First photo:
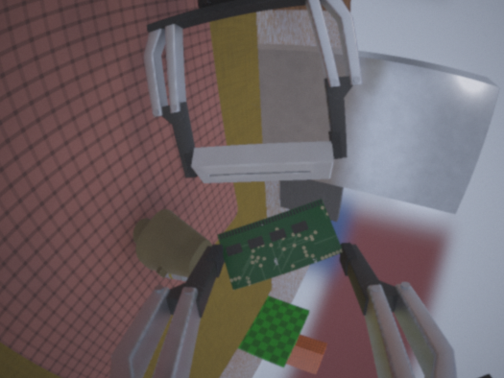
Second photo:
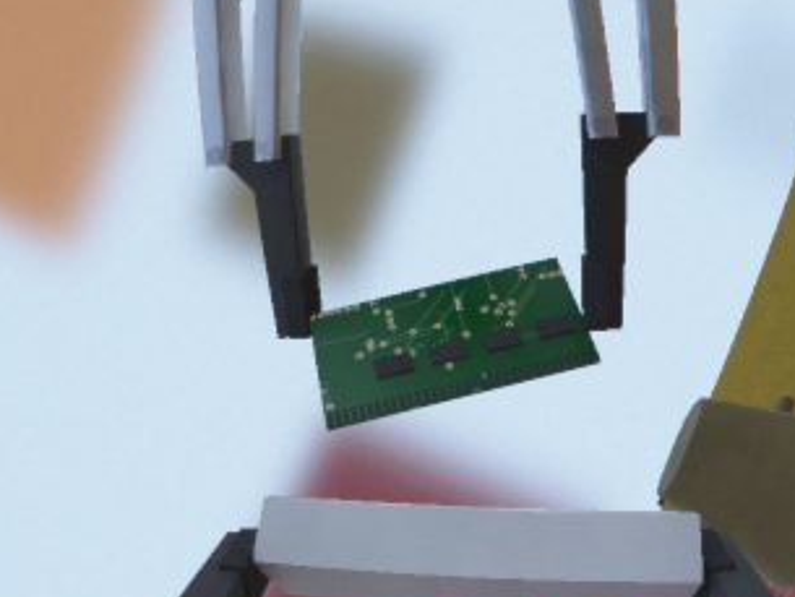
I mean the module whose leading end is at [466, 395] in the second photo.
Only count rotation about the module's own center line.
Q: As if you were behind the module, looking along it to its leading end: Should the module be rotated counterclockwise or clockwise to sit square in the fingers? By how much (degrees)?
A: clockwise, 3.9 degrees
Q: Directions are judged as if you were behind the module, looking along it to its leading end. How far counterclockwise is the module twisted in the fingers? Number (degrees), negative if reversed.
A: 3.9
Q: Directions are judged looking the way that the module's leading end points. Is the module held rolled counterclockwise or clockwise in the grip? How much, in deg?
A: counterclockwise, 3.9 degrees
